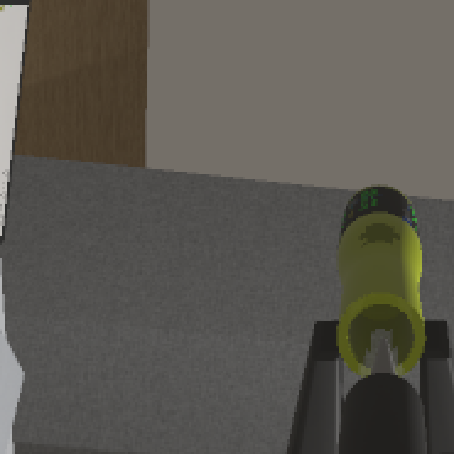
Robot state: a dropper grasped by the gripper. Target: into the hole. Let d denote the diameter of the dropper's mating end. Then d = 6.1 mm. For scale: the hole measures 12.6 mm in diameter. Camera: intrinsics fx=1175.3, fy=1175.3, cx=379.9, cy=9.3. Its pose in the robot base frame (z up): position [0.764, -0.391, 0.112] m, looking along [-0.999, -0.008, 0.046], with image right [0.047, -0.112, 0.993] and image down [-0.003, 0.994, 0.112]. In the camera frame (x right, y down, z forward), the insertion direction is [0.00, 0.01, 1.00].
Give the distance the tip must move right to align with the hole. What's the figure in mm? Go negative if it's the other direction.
-0.3
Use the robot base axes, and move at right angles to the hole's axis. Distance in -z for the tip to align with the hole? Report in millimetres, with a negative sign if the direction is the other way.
-0.5
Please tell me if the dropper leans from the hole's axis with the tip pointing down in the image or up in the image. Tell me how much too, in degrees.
Down, 1°
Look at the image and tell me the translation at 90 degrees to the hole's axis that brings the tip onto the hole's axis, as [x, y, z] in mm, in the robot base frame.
[0.0, 7.1, 0.5]
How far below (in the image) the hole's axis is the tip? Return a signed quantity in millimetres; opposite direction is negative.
-7.1
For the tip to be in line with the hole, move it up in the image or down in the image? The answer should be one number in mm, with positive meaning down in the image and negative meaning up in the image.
+7.1
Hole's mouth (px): (381, 337)
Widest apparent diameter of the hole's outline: 67 px
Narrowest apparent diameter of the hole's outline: 66 px
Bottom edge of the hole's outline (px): (381, 370)
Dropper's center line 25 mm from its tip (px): (383, 386)
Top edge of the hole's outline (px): (381, 303)
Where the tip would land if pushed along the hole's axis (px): (382, 299)
